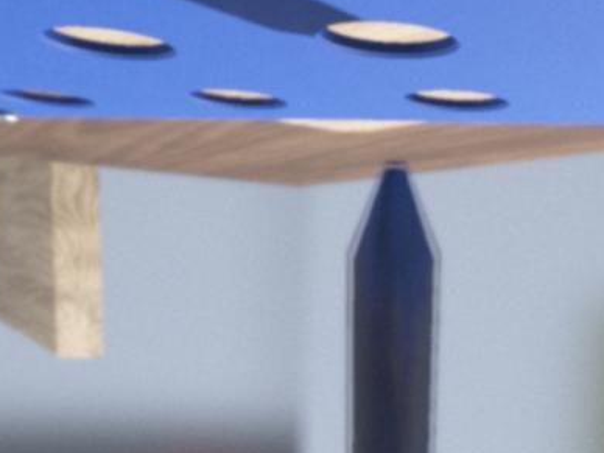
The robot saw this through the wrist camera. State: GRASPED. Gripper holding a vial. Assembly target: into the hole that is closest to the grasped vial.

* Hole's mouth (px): [387, 42]
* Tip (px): [395, 162]
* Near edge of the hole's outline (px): [387, 24]
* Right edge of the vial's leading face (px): [407, 162]
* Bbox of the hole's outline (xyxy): [318, 23, 455, 58]
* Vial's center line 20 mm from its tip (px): [392, 332]
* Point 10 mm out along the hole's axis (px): [382, 140]
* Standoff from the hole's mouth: 11.6 mm
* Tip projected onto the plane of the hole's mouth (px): [401, 56]
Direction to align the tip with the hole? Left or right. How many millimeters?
1.6 mm left
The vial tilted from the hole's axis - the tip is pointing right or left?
Left
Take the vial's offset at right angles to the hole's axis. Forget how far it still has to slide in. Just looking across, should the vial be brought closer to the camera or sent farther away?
closer
